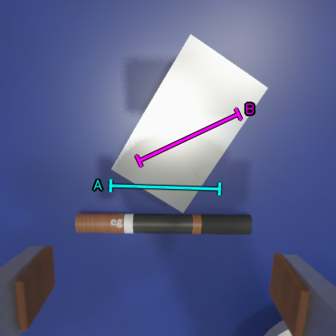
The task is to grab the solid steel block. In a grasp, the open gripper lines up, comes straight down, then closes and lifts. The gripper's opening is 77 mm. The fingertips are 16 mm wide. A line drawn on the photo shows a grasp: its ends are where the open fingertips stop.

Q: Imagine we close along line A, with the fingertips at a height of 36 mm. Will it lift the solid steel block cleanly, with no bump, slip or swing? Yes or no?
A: No
